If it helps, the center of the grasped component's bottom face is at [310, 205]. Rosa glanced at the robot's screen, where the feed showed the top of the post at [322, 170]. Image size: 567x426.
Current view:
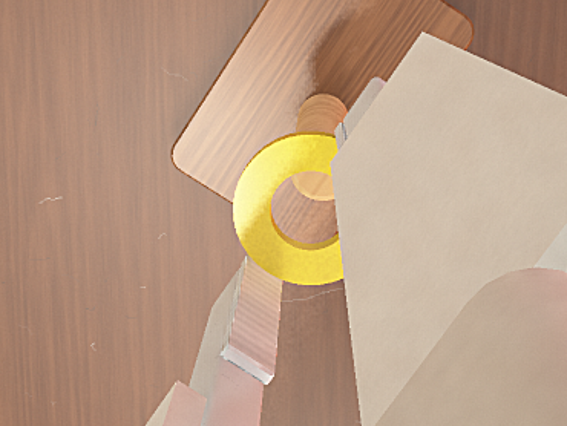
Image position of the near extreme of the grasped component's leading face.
[313, 130]
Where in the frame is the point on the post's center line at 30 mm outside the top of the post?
[322, 213]
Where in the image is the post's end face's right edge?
[349, 171]
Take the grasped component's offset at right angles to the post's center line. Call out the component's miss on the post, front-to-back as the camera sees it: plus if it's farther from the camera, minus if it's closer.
+3.1 mm
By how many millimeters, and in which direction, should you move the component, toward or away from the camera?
3.1 mm toward the camera
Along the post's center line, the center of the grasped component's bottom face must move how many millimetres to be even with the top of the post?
15.5 mm
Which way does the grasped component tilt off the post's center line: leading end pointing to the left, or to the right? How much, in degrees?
1° left
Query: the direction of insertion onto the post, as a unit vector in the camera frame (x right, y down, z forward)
[0.02, -0.19, 0.98]
